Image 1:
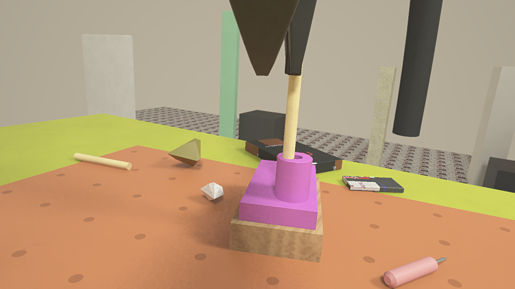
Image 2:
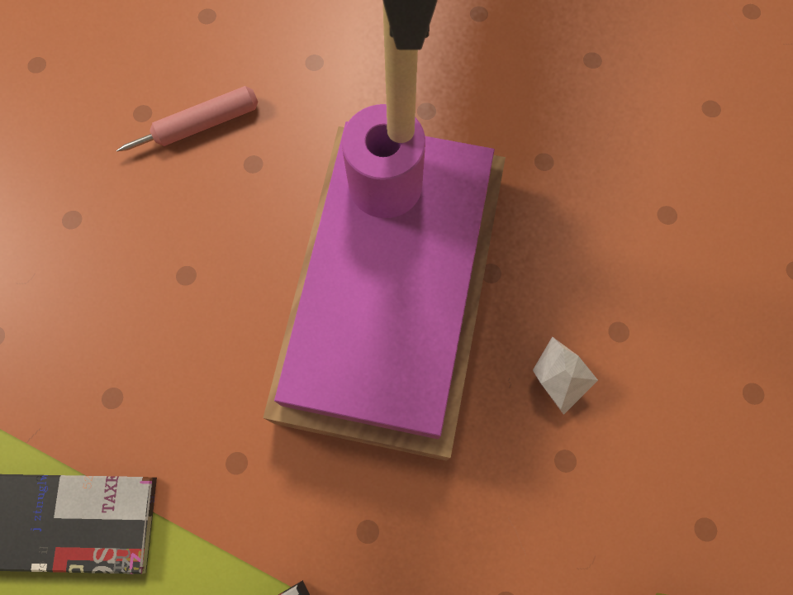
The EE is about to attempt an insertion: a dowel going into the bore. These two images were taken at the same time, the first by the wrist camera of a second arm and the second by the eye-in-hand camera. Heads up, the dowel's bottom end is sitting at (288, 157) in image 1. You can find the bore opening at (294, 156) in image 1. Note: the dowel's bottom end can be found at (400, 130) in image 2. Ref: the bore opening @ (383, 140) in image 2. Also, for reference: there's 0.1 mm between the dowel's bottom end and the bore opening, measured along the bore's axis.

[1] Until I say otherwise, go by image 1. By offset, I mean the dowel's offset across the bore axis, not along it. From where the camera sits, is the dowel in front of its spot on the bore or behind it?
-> in front
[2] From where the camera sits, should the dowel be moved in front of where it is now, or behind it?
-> behind
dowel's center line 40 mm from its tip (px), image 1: (293, 92)
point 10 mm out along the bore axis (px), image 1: (296, 141)
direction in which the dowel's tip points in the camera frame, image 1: [-0.06, 0.96, 0.26]
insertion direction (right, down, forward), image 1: [-0.06, 0.96, 0.26]
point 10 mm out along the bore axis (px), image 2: (382, 120)
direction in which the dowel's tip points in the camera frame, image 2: [0.00, 0.27, 0.96]
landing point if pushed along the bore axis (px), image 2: (400, 130)
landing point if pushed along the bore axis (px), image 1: (288, 157)
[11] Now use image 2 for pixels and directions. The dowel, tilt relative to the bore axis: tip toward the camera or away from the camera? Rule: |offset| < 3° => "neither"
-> neither
